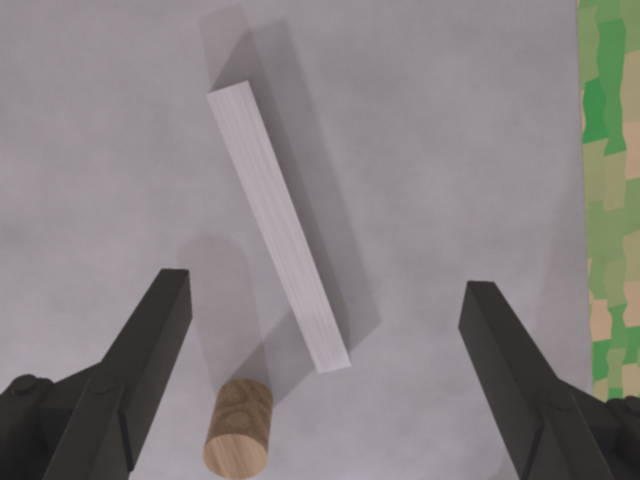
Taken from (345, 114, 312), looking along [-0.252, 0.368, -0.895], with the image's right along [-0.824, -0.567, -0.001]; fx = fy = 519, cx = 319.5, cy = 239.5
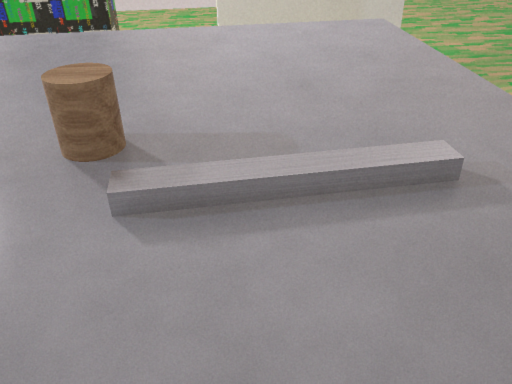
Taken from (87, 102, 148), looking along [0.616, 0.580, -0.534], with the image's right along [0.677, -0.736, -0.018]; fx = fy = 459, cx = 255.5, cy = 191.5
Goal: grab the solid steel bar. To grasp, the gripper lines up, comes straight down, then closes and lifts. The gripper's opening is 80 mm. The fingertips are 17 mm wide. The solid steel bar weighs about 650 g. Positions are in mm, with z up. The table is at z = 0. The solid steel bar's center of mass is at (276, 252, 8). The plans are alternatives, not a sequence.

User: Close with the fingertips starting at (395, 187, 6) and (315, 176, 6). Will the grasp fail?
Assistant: Yes.

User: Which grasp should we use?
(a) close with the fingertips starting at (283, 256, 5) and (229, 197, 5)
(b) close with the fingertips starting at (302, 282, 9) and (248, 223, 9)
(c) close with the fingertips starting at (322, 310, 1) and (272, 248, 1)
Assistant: (b)

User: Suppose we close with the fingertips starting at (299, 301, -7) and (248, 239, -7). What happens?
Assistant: A finger hits the table on the way in.
